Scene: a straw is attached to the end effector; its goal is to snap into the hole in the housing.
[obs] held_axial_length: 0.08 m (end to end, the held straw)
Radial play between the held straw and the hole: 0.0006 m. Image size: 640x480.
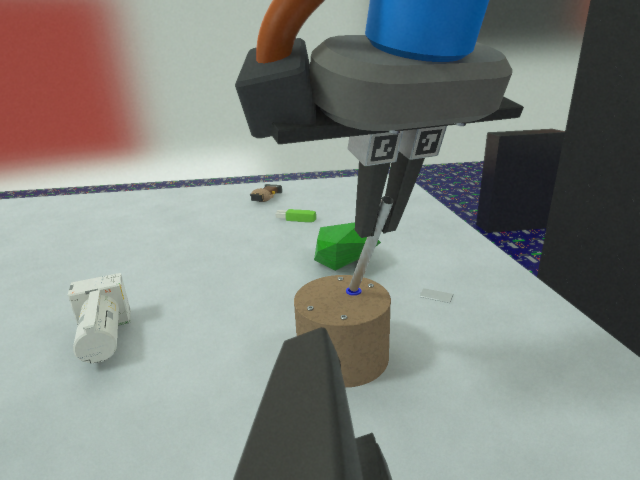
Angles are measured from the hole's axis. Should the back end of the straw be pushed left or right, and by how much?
Left, 12.8°
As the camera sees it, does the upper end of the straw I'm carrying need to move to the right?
No
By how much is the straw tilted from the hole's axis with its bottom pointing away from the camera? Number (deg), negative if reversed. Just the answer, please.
25.3
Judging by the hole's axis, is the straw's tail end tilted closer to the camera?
Yes
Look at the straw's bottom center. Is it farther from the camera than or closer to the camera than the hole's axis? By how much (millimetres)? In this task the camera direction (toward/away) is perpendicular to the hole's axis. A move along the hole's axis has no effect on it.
Closer, 2.6 mm
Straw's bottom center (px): x=353, y=287
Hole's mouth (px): x=353, y=290
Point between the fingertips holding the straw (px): x=375, y=231
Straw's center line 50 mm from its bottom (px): x=372, y=238
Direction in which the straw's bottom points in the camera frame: [-0.16, 0.65, 0.74]
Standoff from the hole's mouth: 3.6 mm
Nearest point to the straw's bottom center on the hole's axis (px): x=353, y=285
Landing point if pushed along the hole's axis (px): x=353, y=292
